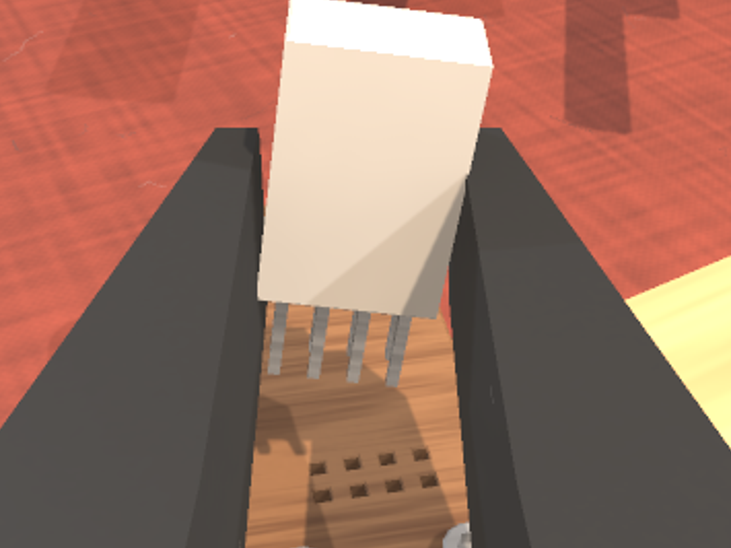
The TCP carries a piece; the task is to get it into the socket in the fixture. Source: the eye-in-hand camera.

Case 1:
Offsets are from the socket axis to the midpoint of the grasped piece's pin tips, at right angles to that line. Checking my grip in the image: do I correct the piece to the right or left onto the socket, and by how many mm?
Right, 3.7 mm
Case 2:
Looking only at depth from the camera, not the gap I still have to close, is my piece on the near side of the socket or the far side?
It's on the near side.
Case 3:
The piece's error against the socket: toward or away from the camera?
Toward
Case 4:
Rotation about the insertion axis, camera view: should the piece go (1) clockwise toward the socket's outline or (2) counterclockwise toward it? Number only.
2
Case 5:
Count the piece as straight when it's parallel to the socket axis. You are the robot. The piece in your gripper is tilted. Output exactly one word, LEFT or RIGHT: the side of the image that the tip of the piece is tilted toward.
LEFT
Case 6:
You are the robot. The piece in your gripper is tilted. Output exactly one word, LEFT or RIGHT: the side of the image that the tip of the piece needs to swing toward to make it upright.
RIGHT
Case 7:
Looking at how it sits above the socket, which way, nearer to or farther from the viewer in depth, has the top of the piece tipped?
Away from the viewer
